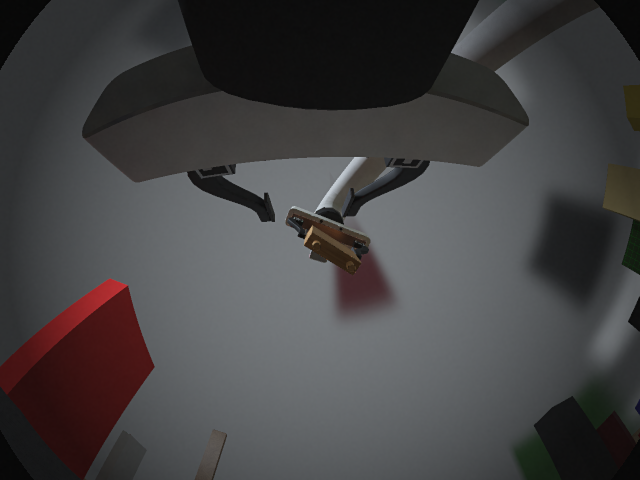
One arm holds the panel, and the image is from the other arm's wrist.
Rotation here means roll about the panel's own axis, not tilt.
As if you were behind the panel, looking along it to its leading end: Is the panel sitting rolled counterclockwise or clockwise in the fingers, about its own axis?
counterclockwise
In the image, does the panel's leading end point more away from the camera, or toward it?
toward
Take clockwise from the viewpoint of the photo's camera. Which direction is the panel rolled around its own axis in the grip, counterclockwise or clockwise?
clockwise
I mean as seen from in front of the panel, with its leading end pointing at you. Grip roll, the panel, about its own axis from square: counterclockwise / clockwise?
clockwise
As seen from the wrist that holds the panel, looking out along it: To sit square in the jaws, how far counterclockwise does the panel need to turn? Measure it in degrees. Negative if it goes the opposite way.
-11
